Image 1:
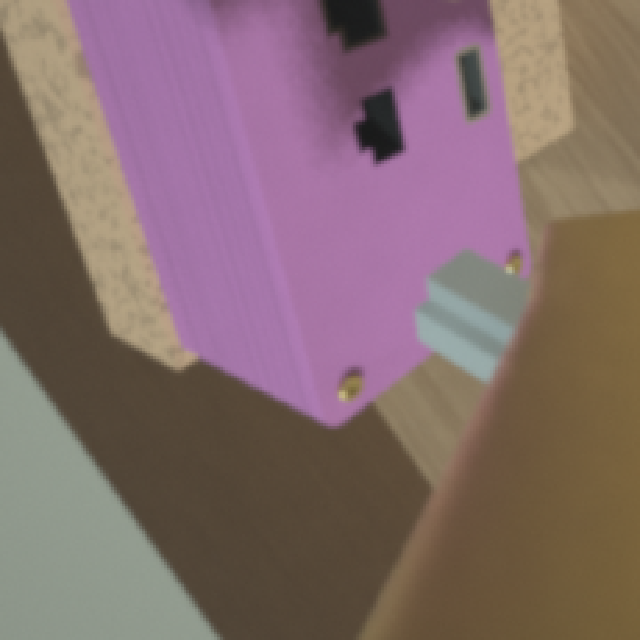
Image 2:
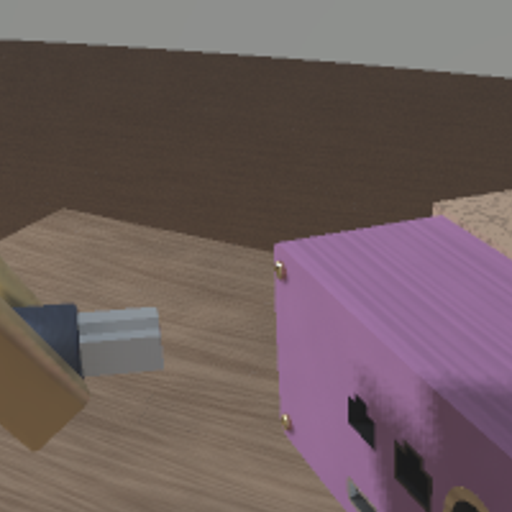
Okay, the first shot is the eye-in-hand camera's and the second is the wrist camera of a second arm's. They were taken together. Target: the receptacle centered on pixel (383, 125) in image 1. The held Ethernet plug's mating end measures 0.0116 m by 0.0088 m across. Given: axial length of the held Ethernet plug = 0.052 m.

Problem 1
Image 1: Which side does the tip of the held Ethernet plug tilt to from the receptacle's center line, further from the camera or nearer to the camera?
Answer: Nearer

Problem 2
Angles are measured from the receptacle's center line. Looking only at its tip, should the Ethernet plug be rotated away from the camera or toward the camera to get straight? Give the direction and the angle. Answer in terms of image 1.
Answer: Away from the camera, 6°

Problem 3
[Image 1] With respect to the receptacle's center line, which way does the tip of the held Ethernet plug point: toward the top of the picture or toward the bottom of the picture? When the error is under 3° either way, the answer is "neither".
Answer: Up

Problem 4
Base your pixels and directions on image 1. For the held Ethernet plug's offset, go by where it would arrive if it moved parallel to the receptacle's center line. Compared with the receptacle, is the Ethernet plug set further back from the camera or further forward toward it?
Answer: Further forward

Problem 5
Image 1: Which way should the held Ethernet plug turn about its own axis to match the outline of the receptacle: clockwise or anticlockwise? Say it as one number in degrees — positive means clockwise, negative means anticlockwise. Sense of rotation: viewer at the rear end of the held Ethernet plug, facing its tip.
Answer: +4
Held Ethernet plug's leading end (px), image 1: (448, 297)
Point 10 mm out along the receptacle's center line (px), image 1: (425, 134)
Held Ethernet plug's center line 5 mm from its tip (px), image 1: (478, 315)
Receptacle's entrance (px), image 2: (361, 422)
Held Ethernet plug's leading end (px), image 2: (160, 339)
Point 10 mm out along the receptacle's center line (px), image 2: (316, 434)
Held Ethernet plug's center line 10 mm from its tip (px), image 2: (106, 344)
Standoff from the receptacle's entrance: 3.75 cm
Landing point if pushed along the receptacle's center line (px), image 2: (343, 302)
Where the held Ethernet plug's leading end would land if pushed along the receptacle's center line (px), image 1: (268, 233)
